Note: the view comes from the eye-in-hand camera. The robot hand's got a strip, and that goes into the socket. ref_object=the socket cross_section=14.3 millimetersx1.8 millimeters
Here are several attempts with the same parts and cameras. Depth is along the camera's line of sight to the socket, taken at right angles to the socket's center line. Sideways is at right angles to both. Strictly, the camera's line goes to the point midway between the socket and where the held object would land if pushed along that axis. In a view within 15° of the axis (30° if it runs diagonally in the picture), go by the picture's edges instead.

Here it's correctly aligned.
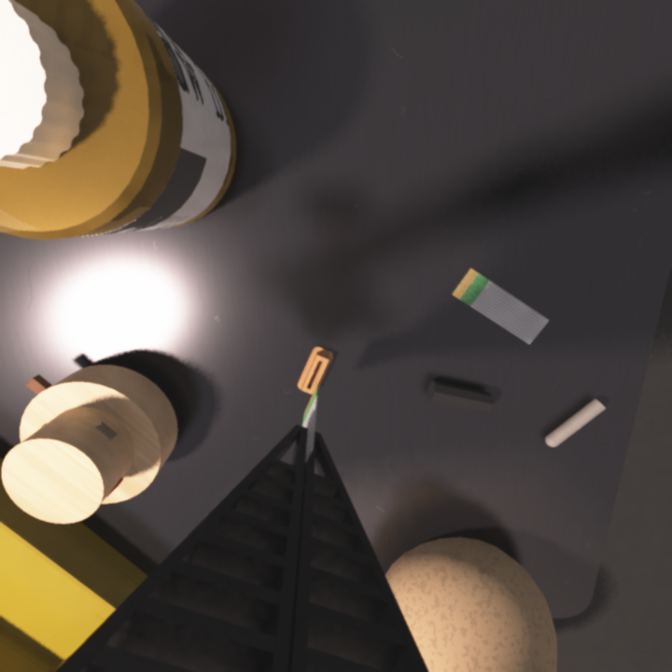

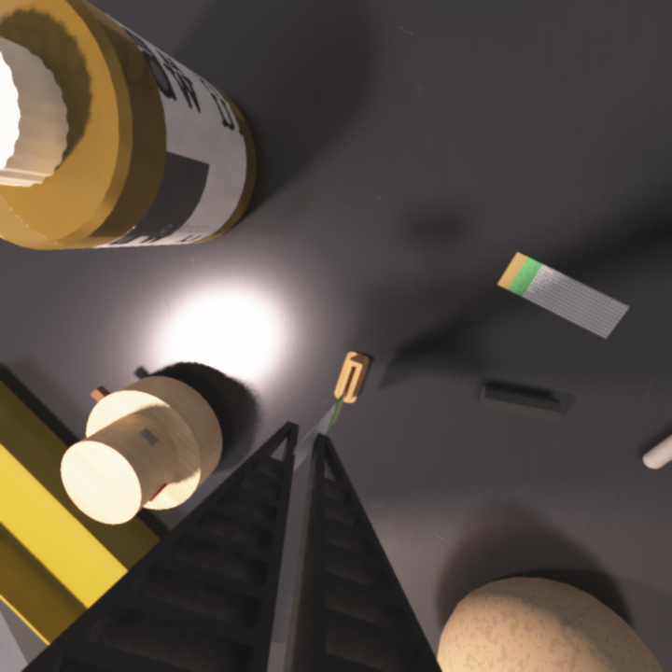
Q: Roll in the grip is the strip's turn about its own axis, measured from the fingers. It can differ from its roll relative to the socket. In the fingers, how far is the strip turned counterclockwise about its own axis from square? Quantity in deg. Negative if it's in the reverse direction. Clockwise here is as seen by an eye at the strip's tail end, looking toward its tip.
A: 6

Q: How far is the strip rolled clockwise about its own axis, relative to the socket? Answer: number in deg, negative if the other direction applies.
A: 2

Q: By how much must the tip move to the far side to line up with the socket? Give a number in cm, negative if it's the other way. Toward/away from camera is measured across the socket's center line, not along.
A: -0.41

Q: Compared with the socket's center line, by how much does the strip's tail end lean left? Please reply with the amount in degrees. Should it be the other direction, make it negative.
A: 6
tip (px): (340, 405)
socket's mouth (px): (349, 381)
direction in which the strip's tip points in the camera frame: [0.35, -0.24, 0.90]
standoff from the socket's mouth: 1.49 cm
